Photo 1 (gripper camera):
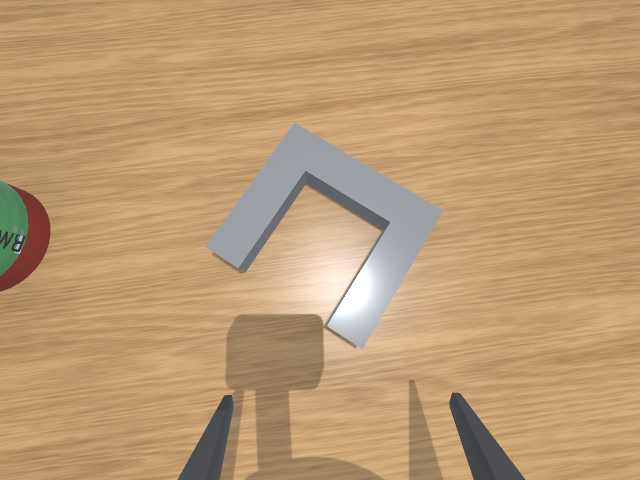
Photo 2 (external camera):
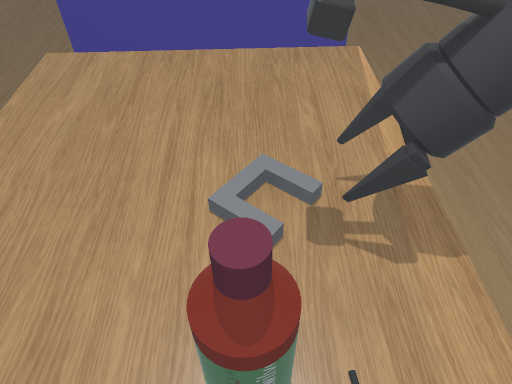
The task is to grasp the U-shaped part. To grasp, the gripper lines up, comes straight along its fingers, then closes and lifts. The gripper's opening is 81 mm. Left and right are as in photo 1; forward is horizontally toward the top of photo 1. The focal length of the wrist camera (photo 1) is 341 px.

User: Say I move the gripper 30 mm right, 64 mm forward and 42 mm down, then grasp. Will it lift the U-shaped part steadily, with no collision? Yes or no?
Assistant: Yes
